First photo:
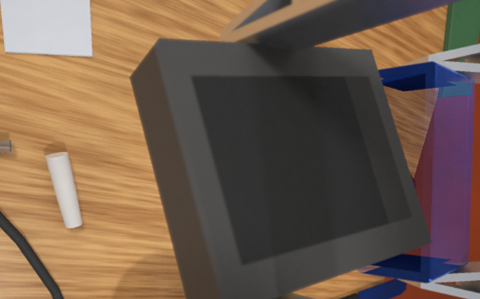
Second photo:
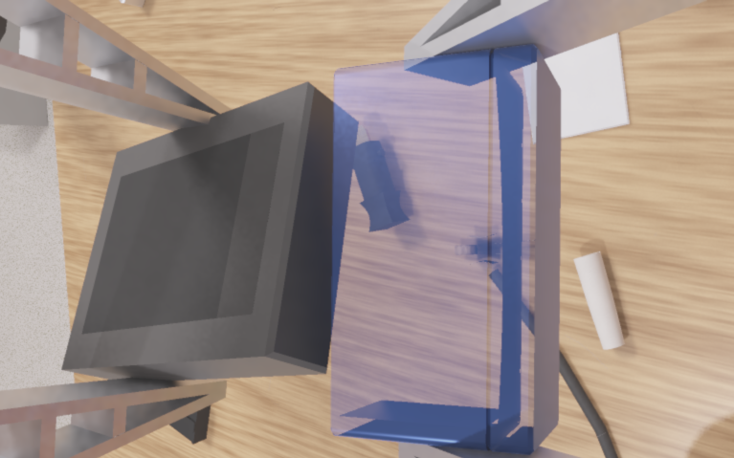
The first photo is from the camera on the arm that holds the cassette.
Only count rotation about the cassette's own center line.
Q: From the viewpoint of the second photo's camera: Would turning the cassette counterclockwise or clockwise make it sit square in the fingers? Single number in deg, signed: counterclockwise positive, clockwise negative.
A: 16.1
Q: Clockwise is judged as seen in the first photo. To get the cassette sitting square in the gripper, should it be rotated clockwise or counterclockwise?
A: Clockwise
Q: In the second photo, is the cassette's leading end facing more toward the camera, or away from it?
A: Toward
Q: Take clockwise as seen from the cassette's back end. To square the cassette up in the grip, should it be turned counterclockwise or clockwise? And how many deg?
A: Clockwise, 16.1°
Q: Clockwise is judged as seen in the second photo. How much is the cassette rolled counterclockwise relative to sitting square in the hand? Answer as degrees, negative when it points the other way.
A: -16.1
